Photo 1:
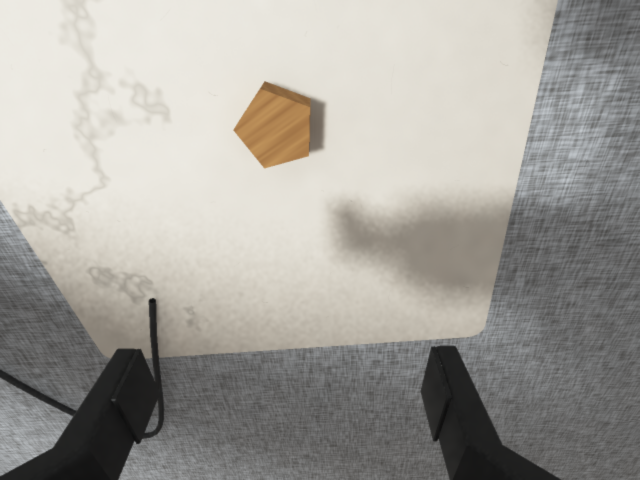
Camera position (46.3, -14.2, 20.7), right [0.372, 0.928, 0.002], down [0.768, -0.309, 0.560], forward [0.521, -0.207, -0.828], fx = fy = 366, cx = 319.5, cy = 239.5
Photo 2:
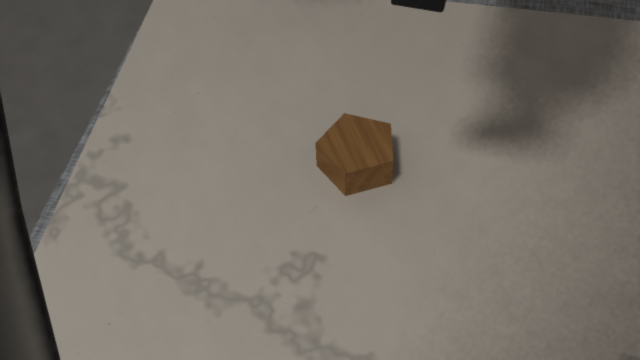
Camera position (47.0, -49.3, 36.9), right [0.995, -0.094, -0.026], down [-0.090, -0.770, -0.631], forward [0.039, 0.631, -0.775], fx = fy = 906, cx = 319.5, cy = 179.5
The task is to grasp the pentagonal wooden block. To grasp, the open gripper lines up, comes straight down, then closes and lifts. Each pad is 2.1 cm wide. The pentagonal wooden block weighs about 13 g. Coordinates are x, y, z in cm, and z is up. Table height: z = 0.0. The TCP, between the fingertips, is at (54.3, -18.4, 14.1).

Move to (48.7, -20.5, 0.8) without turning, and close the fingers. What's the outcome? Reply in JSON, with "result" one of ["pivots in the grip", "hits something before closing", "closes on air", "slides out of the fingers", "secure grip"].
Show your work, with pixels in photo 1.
Open fingertips: (148, 99) and (300, 98)
Their height above the table: 0.8 cm
Way in: a finger hits the pentagonal wooden block at (301, 123).
Answer: {"result": "hits something before closing"}
